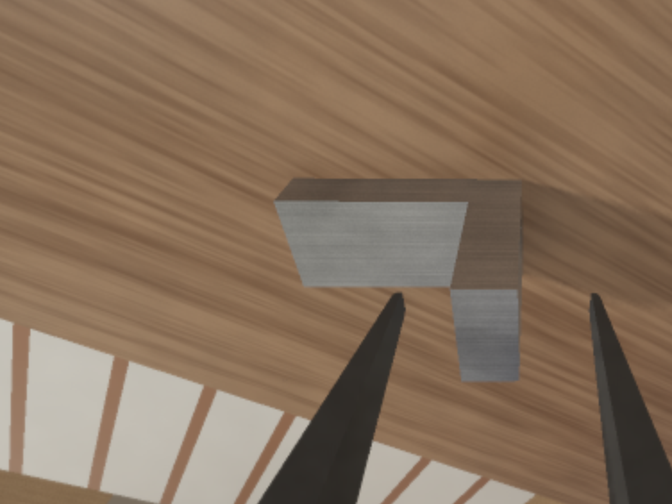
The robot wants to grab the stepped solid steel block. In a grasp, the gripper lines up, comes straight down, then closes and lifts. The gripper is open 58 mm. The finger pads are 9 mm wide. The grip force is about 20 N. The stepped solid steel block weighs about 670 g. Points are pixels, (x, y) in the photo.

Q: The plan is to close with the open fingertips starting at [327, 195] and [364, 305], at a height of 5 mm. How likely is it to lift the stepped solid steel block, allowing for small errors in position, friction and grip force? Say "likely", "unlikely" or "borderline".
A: unlikely
